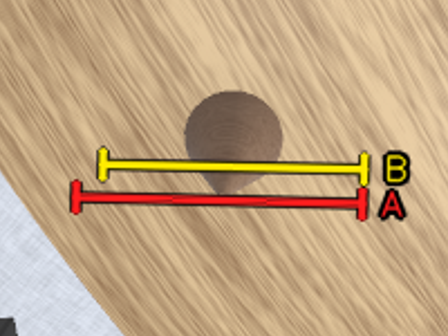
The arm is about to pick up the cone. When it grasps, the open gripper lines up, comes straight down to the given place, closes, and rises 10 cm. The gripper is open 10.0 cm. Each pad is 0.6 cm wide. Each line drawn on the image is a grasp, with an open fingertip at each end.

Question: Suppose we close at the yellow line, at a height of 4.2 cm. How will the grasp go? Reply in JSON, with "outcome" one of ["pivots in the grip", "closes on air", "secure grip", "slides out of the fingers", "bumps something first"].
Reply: {"outcome": "secure grip"}
